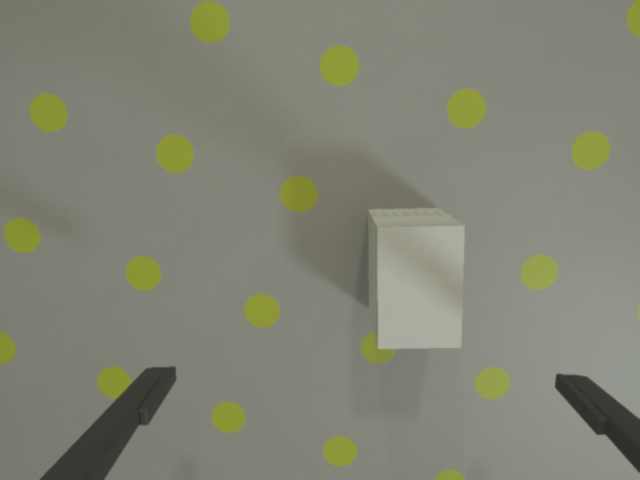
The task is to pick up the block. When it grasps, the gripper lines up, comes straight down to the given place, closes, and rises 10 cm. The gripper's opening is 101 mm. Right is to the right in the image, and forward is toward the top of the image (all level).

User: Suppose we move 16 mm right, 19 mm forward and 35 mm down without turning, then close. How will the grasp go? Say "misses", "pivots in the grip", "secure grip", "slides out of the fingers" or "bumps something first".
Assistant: secure grip

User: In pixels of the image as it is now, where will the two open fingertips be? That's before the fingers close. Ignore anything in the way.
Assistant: (253, 270) and (564, 275)

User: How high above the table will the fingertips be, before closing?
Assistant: 17 mm

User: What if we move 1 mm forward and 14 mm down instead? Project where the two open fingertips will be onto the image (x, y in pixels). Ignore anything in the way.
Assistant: (189, 349) and (535, 355)

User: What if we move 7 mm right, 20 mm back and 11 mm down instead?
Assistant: (213, 419) and (557, 426)

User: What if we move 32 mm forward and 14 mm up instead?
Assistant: (151, 270) and (592, 277)
